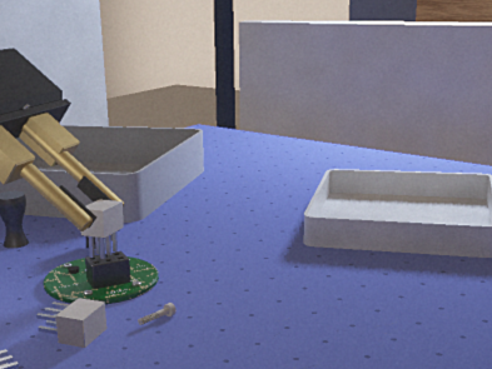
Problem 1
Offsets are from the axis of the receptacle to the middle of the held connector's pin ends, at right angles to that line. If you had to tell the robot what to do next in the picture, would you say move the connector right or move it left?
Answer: I'd say move it right.
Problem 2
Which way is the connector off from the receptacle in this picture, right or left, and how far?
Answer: Left, 2 mm
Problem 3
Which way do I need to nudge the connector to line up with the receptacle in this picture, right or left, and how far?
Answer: Right, 2 mm
